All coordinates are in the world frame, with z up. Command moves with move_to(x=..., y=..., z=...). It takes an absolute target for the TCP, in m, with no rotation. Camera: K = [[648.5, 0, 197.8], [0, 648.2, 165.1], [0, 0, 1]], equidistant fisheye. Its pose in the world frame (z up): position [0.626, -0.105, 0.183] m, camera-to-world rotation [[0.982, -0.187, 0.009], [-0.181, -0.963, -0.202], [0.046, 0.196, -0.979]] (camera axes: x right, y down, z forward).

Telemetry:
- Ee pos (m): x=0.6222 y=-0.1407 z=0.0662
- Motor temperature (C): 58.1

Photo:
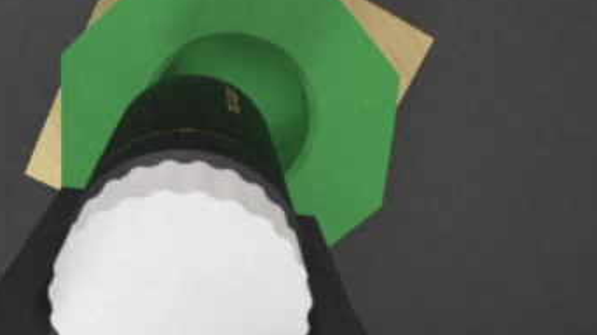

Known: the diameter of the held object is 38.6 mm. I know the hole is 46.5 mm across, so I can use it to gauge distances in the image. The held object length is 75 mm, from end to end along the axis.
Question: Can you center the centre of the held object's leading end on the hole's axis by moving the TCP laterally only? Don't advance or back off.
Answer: move_to(x=0.6319, y=-0.1418, z=0.0669)
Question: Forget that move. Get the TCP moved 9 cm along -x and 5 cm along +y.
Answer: move_to(x=0.5322, y=-0.0907, z=0.0662)
